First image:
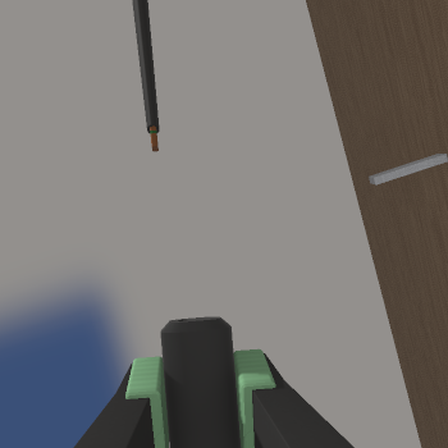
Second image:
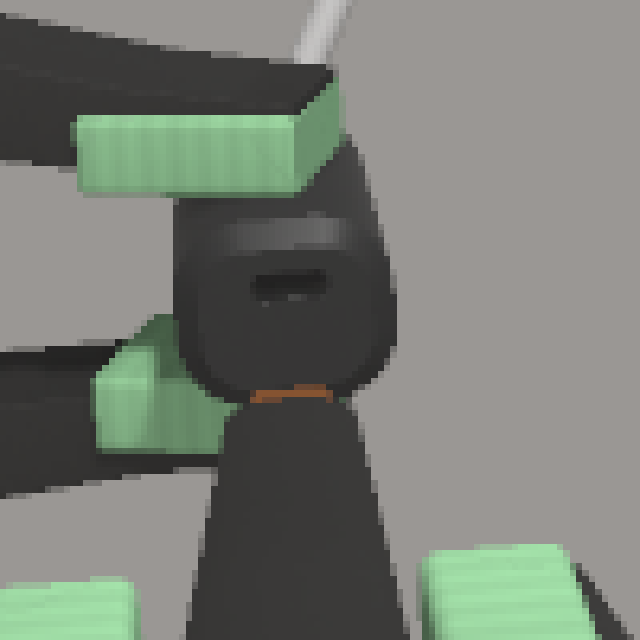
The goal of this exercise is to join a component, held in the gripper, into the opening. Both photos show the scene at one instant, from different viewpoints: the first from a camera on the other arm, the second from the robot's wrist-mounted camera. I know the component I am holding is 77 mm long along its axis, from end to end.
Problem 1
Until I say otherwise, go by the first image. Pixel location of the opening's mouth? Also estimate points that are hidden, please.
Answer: [182, 320]
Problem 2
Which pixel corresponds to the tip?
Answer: [155, 148]
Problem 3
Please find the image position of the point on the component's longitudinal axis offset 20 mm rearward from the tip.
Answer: [147, 70]
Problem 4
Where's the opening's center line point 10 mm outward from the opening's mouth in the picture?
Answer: [179, 281]
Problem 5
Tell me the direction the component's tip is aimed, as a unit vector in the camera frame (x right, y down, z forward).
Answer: [0.10, 0.99, 0.04]
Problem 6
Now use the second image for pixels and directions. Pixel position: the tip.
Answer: [290, 398]
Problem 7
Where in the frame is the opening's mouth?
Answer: [290, 286]
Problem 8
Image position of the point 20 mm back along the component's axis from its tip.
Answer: [291, 482]
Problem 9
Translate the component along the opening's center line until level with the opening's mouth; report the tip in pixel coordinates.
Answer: [272, 250]
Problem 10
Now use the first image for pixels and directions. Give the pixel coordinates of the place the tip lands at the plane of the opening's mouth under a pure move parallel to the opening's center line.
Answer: [169, 321]
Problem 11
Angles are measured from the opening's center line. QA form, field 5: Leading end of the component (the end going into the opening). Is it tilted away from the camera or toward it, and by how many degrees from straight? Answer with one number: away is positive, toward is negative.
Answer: 2°
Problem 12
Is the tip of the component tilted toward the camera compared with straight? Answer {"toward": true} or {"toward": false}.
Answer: {"toward": false}
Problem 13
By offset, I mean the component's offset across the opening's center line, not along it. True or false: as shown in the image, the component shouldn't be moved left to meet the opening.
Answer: True
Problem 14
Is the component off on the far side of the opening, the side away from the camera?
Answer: No
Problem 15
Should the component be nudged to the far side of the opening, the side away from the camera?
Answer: Yes
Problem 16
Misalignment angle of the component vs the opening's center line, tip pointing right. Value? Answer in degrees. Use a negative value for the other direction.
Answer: +1
